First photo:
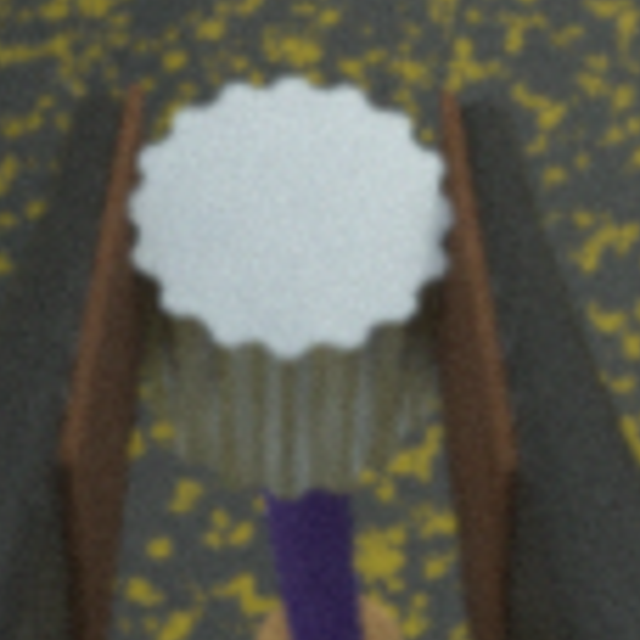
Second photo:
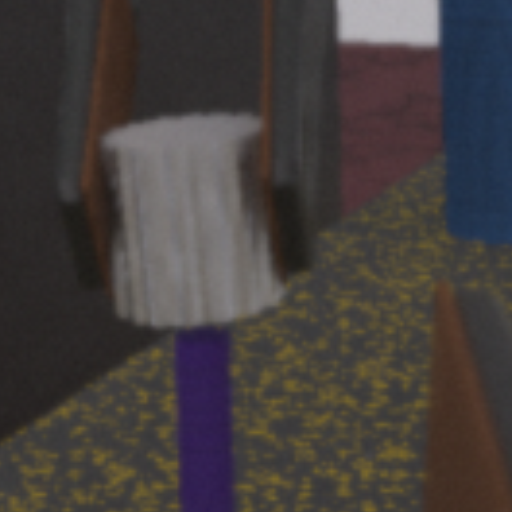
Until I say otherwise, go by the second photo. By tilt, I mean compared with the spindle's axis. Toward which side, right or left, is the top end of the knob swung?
left
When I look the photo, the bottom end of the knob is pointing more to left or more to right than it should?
right
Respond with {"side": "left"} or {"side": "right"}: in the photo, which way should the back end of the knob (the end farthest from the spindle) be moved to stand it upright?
{"side": "right"}
